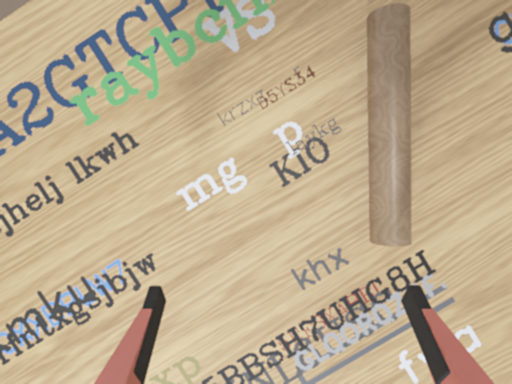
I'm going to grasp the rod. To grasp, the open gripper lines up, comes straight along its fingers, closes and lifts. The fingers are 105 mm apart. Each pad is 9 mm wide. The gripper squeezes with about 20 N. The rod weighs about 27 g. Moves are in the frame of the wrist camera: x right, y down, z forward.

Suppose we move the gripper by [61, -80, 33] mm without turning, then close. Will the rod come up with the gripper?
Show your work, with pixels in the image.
Open fingertips: [293, 127] and [484, 126]
Their height above the table: 10 mm
Way in: clear.
The fingers overlap it by 17 mm from their tips.
Width at the pads: 21 mm
Once gripped, the pads press on it head-on.
Weight: about 27 g
Center of mass: [389, 130]
The pads can hold that.
Answer: Yes

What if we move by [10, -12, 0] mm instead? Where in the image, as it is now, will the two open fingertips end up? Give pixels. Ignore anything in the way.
[187, 265] and [426, 264]

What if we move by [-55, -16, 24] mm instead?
[73, 247] and [274, 246]

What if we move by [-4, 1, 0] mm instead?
[155, 296] and [394, 296]

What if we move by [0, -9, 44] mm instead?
[187, 252] and [366, 251]

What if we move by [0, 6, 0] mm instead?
[164, 307] and [403, 307]
